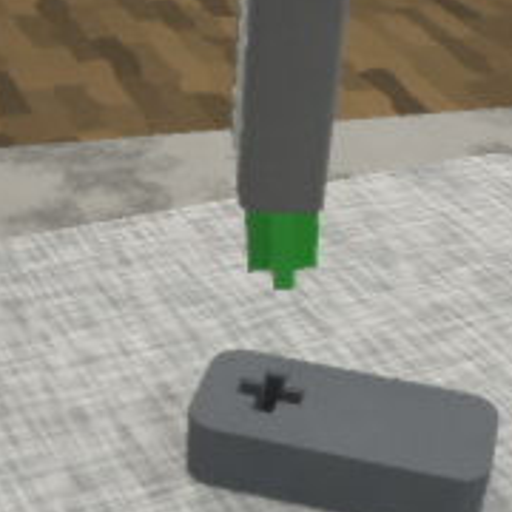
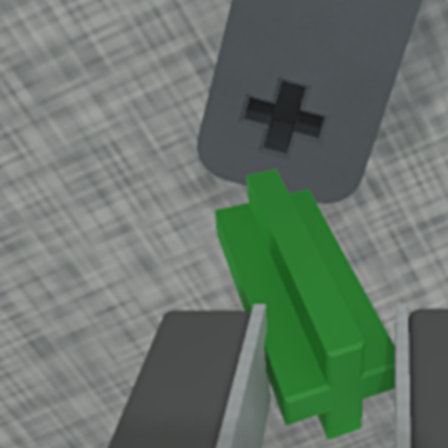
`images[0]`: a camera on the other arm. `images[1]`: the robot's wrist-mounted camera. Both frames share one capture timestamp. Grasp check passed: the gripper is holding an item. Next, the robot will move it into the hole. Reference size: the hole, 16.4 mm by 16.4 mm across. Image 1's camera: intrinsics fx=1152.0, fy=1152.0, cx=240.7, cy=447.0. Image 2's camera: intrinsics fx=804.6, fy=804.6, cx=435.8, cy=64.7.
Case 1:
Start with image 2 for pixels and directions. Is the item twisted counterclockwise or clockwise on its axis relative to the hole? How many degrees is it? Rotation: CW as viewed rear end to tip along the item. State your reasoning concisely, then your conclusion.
Across its tip, its midline runs from [217, 219] to [305, 199]
Matched to the hole, that would run from [218, 208] to [304, 210]
So it's rolled about 17° counterclockwise
Answer: Counterclockwise, 17°
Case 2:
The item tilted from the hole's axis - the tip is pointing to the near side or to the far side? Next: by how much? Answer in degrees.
Near side, 1°
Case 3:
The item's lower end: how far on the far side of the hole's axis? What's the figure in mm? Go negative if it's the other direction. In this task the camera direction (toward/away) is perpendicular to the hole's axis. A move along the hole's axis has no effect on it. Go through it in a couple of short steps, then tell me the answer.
Image 2: tip at [262, 209], hole at [284, 119]
Image 1: tip at [282, 263], hole at [269, 390]
Let g be the gap along the axis, d the offset away from image 2's camera, and s the offset to the right in image 2
s ≈ 0.1 mm
In image 2 it looks 15.6 mm out along the axis: 0.43 g + 0.9 d = 15.6
In image 1 it looks 29.8 mm out along the axis: 0.81 g + 0.08 d - 0.57 s = 29.8
Solving: g = 36.9 mm, d = -0.3 mm
Answer: -0.3
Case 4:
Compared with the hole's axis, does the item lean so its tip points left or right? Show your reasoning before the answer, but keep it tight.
Tip at [262, 209]
30 mm back along its center line: [318, 333]
If it were straight, that would be at [234, 325]
The difference has a component of 85.1 px right
At about 7.31 px/mm, that's 85.1 / 7.31 = 11.6 mm
Its rear end leans asin(11.6 / 30) = 23° that way, so its tip points left
Answer: Left
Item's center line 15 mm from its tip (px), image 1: [281, 220]
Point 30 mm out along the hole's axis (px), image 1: [279, 288]
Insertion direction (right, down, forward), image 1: [-0.06, 0.78, 0.62]
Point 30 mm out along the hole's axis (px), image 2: [266, 190]
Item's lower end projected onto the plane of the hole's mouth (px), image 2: [284, 119]
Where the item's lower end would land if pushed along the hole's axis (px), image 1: [269, 391]
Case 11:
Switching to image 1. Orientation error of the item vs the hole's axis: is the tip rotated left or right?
Right
